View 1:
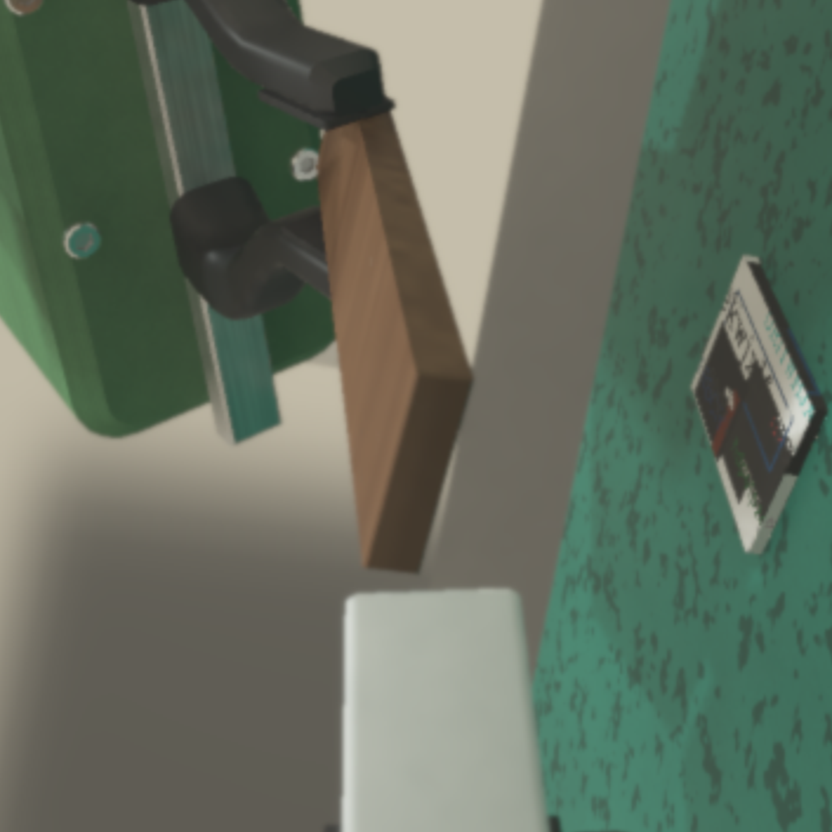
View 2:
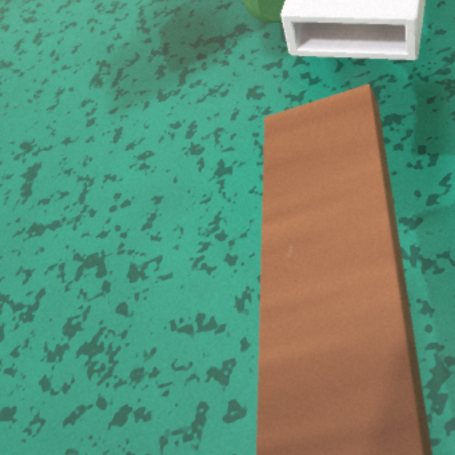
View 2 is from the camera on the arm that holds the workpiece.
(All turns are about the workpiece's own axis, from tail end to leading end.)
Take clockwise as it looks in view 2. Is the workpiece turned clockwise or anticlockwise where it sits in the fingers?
anticlockwise
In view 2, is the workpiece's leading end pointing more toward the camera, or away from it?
away
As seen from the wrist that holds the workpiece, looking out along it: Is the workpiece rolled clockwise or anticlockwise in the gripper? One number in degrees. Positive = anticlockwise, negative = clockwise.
21
